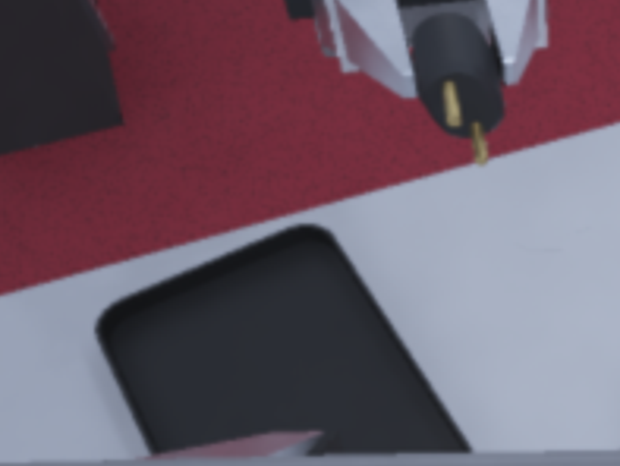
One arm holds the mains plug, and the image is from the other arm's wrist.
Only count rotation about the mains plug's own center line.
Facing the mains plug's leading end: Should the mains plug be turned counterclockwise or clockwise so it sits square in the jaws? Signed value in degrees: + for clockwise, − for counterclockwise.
+22
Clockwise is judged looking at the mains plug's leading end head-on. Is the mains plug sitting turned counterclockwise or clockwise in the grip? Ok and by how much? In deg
Counterclockwise, 22 degrees
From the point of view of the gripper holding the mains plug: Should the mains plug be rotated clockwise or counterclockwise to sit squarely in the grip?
Counterclockwise
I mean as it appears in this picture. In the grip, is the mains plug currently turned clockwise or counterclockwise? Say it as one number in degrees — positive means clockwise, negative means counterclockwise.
-22
